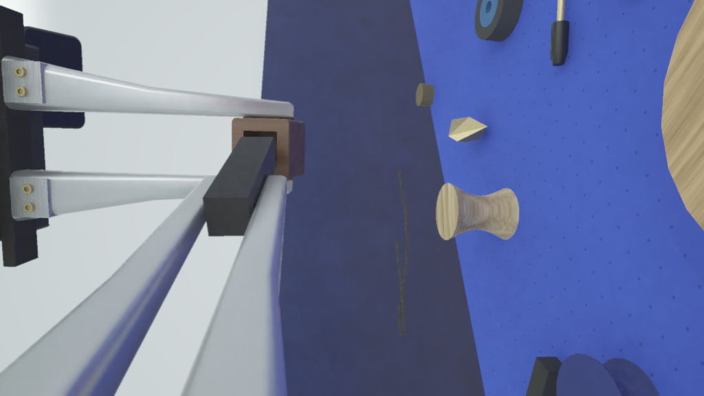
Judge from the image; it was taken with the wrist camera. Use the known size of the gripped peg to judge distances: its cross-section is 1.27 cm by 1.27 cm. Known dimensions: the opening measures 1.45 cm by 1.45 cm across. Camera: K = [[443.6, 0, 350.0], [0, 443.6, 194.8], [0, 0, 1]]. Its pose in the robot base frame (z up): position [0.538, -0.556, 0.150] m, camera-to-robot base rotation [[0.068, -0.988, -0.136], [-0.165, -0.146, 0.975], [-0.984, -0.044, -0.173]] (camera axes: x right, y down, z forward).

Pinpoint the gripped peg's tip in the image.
(258, 152)

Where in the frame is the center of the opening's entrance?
(260, 148)

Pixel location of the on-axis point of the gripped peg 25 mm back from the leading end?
(246, 177)

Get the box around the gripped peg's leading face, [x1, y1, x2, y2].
[241, 136, 275, 166]

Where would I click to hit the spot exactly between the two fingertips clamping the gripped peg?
(246, 179)

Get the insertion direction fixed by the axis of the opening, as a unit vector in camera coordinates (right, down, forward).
[0.16, -0.12, 0.98]

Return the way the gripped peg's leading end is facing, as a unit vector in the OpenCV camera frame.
[-0.02, -0.44, 0.90]

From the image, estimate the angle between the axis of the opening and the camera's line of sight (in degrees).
20.7

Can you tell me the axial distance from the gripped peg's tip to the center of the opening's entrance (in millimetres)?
5.2

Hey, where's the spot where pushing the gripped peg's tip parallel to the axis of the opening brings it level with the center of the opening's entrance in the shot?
(263, 151)

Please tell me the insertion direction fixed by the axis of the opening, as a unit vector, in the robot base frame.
[0.00, 0.95, -0.32]

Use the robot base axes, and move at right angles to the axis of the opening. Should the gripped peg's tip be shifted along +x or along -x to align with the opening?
+x

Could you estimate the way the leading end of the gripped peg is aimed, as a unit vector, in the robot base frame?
[0.31, 0.94, -0.12]

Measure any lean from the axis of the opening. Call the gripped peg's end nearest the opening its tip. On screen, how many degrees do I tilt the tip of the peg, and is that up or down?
19.5°, down

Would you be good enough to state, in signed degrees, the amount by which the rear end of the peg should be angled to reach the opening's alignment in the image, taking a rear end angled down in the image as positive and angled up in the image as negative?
-19.5°

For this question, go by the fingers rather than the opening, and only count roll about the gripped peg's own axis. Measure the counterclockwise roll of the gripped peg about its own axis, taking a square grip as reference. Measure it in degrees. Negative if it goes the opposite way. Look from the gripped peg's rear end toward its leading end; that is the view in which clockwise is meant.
0.0

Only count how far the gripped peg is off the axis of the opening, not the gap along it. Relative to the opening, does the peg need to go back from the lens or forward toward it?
Back from the lens, 1.3 mm.

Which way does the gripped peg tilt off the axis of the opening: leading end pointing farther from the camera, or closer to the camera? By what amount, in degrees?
8.9° farther

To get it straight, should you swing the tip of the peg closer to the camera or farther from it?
closer

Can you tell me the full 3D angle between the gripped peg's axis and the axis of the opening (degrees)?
21.4
